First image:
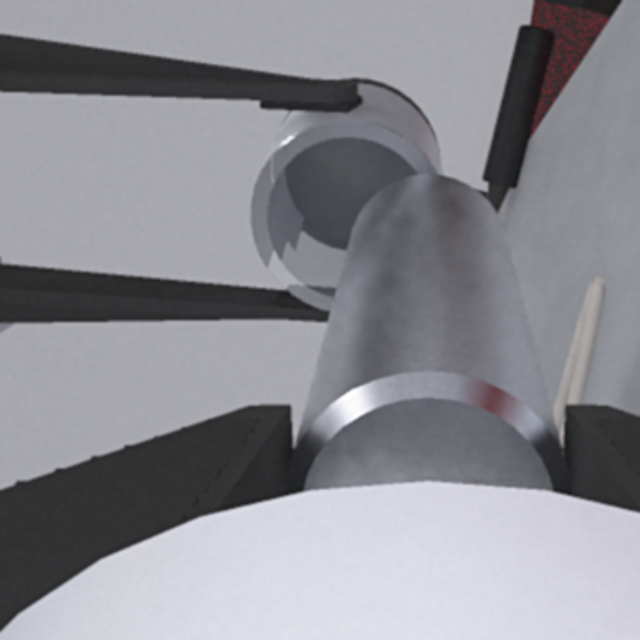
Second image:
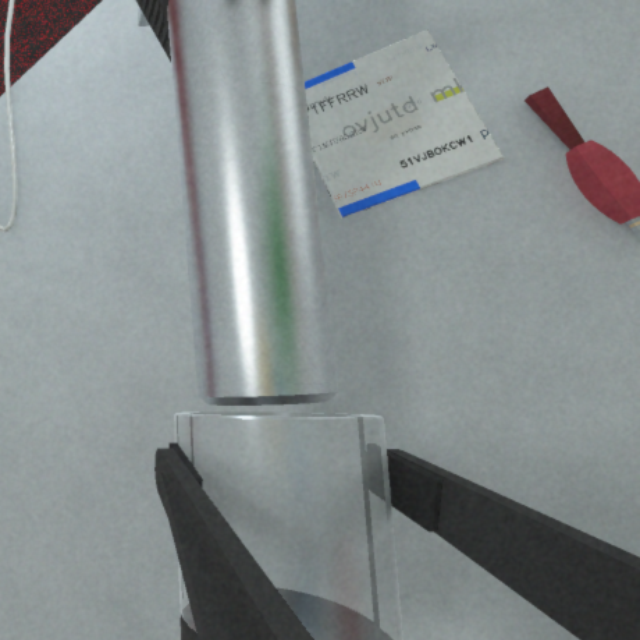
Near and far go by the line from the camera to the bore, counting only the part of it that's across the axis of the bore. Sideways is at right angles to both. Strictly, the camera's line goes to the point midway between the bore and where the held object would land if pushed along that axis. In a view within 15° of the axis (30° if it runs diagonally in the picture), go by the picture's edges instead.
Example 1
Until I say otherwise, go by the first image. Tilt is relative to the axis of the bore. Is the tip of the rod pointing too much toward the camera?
No
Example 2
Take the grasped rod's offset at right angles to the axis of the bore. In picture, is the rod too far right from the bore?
Yes
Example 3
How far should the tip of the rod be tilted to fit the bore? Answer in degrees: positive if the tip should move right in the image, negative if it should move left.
-2°
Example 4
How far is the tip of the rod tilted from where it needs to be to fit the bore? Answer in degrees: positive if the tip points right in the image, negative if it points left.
+2°
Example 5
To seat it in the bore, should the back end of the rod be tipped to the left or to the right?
right
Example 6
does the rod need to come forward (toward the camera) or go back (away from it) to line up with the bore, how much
forward, 4.9 mm
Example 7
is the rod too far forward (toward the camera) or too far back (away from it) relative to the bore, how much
too far back, 4.9 mm
